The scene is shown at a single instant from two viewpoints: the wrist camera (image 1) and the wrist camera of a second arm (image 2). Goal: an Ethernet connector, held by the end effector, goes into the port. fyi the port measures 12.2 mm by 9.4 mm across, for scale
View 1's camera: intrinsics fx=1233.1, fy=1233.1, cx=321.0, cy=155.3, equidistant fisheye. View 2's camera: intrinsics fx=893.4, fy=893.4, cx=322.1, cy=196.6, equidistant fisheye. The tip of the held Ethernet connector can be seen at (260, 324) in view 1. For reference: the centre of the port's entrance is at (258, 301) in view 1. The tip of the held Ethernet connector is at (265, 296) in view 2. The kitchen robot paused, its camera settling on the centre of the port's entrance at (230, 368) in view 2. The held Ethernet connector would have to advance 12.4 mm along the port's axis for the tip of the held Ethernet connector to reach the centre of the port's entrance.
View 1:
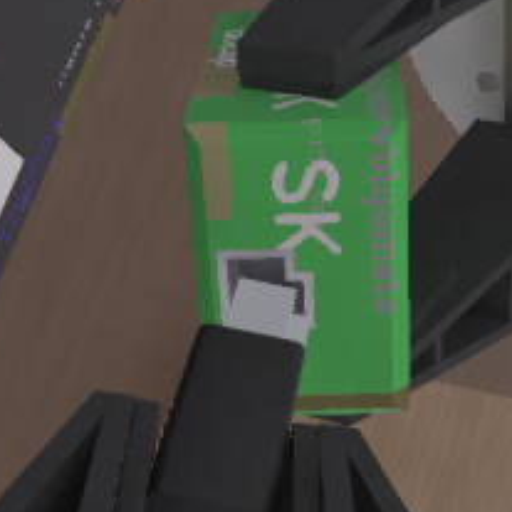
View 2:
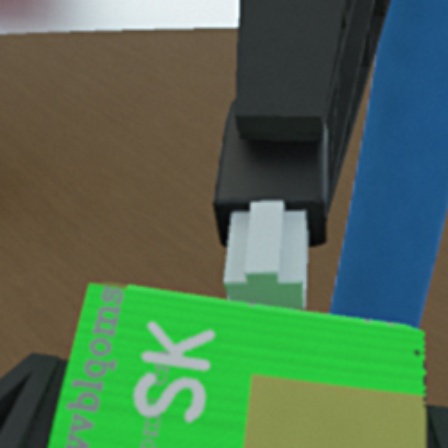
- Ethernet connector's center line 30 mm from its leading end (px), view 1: (218, 487)
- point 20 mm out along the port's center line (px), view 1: (248, 386)
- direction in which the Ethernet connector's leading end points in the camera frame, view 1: [0.09, -0.40, 0.91]
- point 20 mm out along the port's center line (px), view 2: (245, 258)
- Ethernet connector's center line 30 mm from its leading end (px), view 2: (275, 163)
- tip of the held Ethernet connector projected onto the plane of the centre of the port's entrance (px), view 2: (256, 367)
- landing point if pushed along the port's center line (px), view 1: (266, 275)
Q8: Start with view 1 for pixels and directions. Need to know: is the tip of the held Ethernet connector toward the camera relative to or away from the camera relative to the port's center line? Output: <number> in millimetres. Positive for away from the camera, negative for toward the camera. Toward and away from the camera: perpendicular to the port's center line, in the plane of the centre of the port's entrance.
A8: -4
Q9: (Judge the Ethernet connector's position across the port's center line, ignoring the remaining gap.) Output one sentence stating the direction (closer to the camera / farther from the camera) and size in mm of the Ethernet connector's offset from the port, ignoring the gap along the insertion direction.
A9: The Ethernet connector is 4 mm closer to the camera.
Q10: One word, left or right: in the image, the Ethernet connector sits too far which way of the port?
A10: right
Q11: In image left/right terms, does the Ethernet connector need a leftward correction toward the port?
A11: Yes
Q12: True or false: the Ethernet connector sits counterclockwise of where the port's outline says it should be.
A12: False.
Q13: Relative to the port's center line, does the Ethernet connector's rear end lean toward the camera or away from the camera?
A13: away
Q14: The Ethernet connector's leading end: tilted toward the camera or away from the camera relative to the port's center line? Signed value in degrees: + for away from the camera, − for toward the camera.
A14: -2
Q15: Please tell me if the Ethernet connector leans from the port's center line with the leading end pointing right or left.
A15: right
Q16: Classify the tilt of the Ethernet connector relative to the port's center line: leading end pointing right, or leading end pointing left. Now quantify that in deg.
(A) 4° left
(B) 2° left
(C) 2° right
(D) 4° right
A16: D
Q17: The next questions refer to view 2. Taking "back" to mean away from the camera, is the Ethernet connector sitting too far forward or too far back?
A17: too far forward
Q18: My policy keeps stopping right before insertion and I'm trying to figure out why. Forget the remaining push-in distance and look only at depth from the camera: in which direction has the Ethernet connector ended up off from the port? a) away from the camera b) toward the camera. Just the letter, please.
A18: b
